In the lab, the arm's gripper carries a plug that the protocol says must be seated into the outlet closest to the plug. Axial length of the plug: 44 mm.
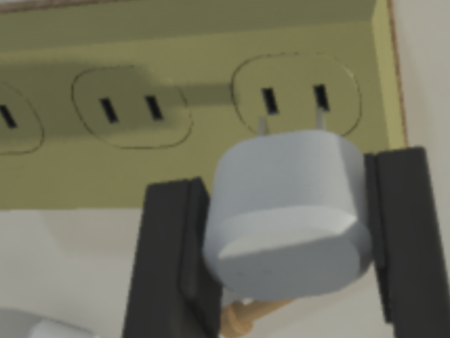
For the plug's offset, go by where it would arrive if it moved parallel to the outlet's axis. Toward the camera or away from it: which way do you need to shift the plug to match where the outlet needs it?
Away

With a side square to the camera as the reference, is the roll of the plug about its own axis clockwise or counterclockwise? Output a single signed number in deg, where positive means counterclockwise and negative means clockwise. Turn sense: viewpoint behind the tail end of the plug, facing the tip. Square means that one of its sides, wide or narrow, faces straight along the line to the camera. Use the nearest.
13

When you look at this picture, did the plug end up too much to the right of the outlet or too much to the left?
right

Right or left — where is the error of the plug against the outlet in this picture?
Right

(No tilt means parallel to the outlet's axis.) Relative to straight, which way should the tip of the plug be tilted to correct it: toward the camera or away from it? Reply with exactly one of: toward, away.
toward

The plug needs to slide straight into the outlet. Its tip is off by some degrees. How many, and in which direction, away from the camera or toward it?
5 degrees, away from the camera.

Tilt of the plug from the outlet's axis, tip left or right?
Left

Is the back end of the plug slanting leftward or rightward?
It slants rightward.
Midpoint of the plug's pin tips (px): (293, 122)
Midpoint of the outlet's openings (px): (295, 100)
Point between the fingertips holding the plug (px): (290, 195)
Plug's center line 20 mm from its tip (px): (291, 179)
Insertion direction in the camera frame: [0.19, -0.68, 0.70]
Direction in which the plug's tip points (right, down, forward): [0.02, -0.67, 0.74]
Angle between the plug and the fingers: 8°
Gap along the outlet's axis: 12.5 mm
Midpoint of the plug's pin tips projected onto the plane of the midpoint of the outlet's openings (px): (303, 91)
